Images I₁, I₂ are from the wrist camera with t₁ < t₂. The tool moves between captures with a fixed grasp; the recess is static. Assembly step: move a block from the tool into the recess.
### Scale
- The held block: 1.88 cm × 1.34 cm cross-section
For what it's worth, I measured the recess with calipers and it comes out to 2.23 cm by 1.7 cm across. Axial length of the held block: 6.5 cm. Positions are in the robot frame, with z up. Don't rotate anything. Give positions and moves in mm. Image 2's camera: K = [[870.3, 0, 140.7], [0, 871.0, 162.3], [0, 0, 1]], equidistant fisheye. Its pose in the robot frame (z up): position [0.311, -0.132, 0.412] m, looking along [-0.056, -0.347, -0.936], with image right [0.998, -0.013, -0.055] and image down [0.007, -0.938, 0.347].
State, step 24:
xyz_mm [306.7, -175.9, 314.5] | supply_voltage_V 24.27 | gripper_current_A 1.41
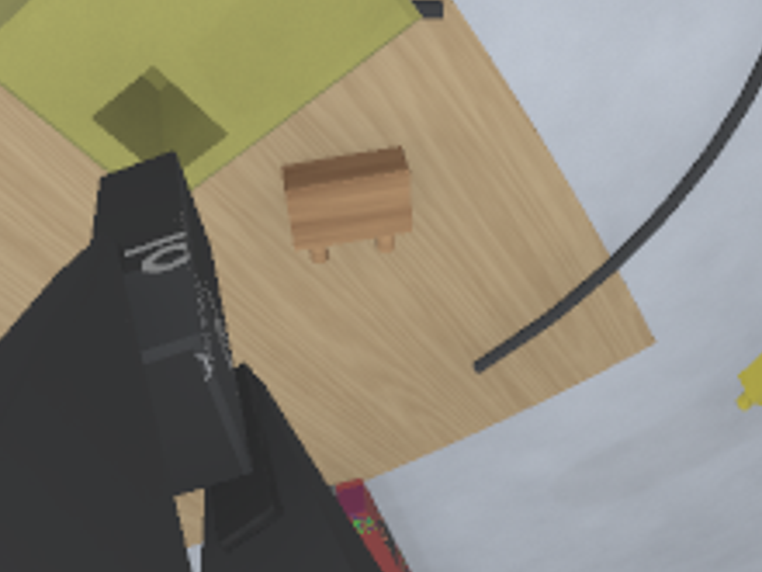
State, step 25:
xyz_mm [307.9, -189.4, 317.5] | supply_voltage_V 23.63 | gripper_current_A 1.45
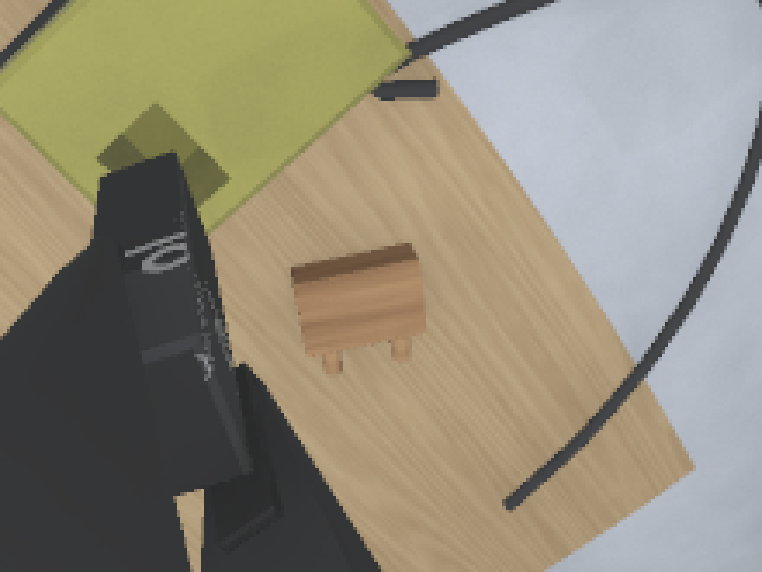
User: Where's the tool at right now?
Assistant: [307.9, -189.4, 317.5]
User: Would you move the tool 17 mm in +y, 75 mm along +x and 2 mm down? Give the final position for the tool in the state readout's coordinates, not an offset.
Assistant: [382.9, -172.4, 315.5]
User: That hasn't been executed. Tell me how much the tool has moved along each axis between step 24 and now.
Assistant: [1.2, -13.5, 3.0]
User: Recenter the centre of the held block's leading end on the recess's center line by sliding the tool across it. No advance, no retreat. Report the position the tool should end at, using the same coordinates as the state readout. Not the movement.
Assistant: [309.8, -190.6, 317.5]
